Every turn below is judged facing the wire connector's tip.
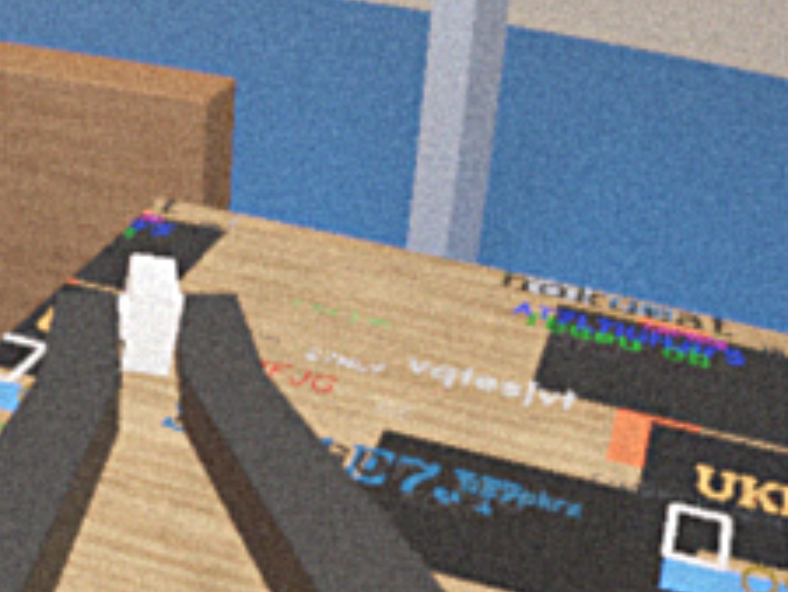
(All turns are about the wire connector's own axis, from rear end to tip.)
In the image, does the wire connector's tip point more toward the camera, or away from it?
Away
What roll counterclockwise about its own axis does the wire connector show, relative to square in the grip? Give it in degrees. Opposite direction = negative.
9.1
